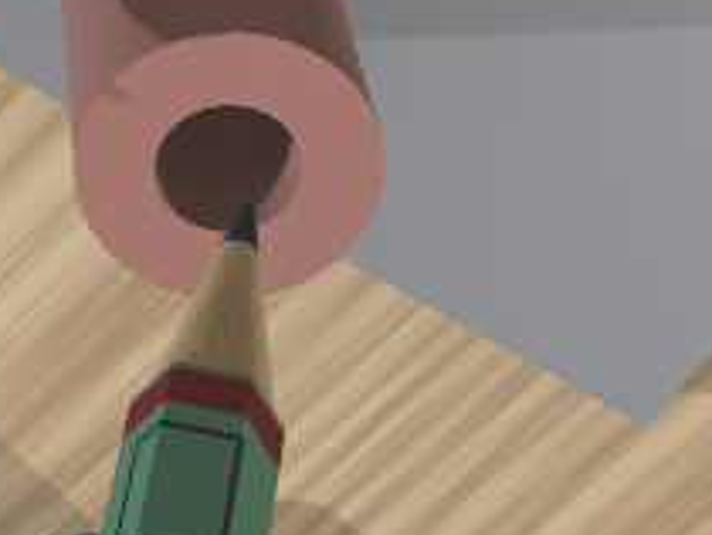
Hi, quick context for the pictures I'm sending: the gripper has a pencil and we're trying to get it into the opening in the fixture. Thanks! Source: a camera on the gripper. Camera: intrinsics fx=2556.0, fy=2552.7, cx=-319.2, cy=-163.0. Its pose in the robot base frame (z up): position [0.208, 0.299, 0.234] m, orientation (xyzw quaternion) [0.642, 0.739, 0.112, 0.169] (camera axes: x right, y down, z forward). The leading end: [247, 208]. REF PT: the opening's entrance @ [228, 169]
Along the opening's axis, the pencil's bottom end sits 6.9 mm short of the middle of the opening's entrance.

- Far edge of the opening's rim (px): [239, 230]
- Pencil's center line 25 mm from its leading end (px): [202, 442]
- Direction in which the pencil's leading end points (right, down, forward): [0.30, -0.54, 0.78]
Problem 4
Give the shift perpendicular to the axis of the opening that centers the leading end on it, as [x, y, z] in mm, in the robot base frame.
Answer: [0.6, -0.8, 0.0]
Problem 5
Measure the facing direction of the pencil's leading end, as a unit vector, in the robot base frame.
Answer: [-0.22, 0.17, -0.96]
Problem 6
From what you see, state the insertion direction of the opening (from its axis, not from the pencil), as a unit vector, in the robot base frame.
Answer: [0.00, 0.00, -1.00]
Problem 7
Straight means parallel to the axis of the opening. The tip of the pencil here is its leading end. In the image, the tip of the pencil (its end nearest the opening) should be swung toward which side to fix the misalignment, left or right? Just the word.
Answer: left
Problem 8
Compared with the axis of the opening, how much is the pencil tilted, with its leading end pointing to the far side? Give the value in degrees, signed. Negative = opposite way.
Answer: -8.6
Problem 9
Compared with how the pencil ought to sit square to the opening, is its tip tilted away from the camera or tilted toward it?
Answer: Toward it
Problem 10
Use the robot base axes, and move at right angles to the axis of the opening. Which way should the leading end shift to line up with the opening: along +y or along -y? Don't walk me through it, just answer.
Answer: -y
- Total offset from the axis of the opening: 1 mm
